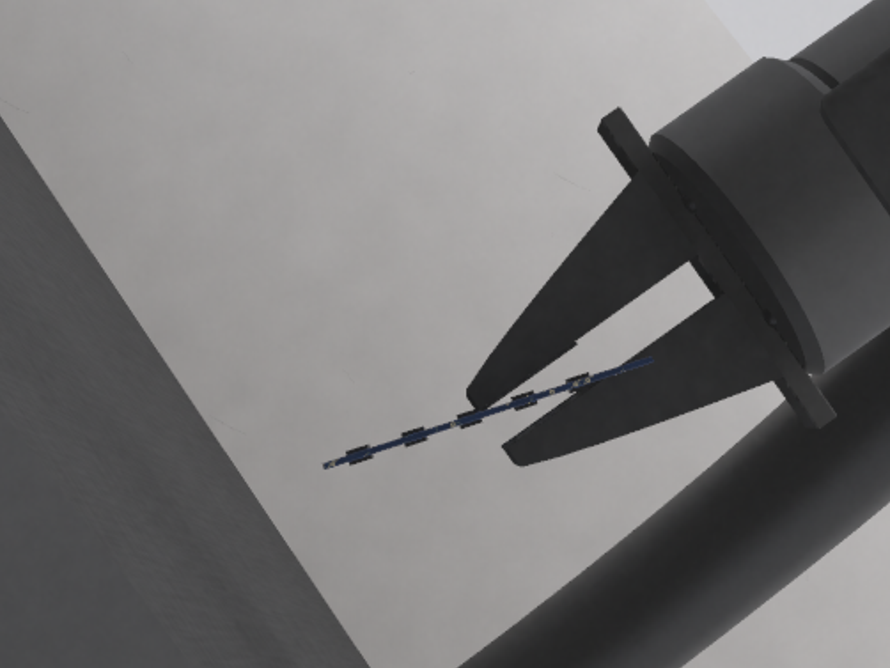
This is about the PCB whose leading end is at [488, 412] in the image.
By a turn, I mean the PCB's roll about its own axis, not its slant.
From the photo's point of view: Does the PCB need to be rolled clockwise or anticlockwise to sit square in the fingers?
anticlockwise
